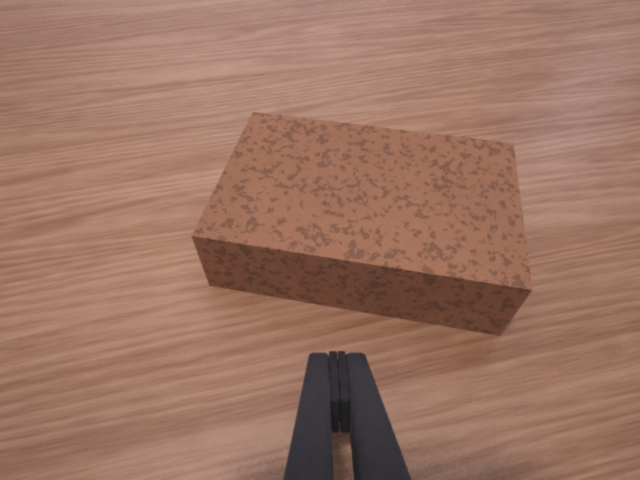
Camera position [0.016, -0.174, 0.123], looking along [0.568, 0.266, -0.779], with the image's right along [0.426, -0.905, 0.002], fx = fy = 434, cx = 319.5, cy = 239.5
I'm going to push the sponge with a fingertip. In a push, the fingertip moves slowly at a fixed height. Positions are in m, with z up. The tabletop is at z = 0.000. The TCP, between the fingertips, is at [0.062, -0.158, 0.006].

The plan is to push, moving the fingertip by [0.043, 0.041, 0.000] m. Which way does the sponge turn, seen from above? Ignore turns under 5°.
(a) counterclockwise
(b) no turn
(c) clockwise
c

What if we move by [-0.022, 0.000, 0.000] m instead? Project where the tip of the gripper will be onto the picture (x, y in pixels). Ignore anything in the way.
[301, 439]

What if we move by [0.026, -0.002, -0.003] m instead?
[373, 300]
